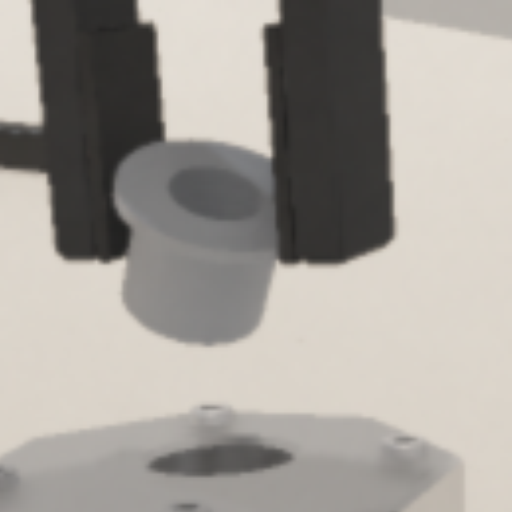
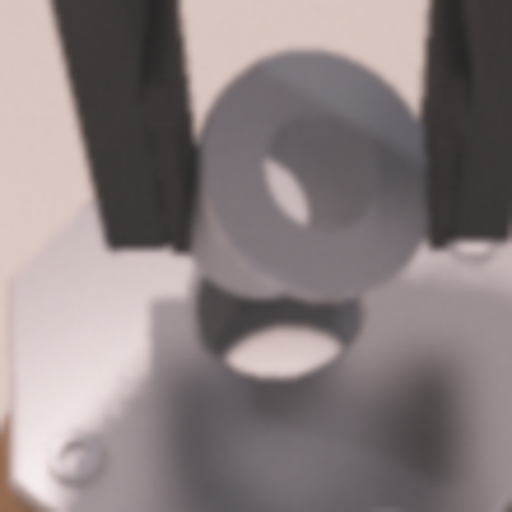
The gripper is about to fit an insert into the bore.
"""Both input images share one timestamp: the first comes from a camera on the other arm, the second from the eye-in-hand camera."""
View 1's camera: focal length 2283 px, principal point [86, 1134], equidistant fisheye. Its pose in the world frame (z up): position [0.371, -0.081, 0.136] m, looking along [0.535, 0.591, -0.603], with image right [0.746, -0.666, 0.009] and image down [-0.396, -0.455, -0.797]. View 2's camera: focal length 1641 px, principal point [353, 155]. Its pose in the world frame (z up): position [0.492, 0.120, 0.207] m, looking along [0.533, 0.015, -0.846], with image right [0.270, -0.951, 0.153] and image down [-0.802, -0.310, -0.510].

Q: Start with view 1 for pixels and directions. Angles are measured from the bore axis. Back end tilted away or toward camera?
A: toward
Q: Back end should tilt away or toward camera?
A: away
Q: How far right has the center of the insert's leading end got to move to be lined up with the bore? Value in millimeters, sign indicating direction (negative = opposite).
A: +2
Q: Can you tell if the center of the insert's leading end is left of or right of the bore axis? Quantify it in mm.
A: 2 mm left
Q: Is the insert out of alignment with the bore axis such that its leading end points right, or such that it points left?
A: left
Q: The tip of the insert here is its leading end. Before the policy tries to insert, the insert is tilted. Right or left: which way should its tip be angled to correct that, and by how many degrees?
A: Right, 13 degrees
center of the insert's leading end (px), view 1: [192, 301]
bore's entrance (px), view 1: [220, 454]
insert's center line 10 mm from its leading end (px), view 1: [205, 242]
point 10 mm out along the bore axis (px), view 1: [214, 384]
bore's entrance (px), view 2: [277, 296]
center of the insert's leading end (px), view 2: [255, 211]
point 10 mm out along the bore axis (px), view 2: [275, 255]
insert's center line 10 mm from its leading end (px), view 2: [291, 189]
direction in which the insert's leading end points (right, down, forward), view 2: [-0.43, 0.26, 0.86]
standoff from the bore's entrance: 22 mm
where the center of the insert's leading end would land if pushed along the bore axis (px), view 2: [262, 304]
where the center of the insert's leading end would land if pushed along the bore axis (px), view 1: [204, 456]
